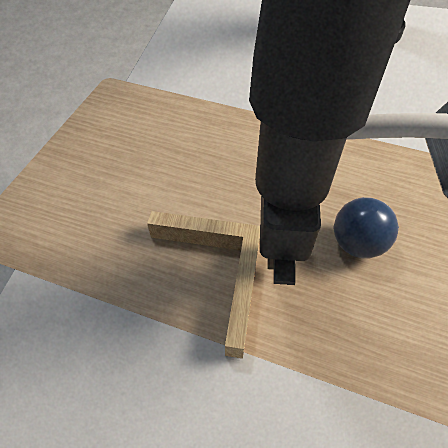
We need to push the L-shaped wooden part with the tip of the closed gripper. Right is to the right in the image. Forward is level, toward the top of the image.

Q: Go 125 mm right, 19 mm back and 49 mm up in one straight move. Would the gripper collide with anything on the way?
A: No.
